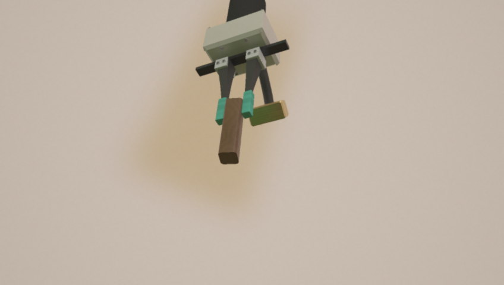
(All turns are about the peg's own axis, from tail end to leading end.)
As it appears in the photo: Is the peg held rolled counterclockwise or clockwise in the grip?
Clockwise
